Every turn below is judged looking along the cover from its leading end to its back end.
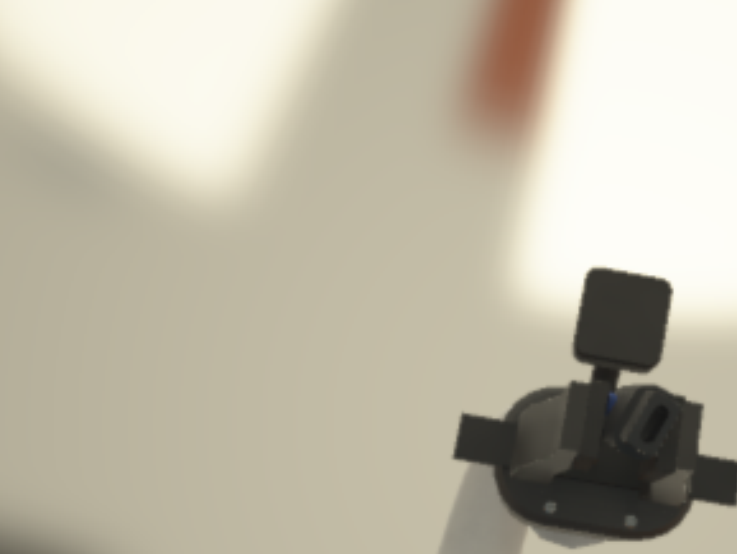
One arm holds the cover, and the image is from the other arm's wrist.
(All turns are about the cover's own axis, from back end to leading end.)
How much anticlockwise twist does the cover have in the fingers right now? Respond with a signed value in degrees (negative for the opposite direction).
-20.3
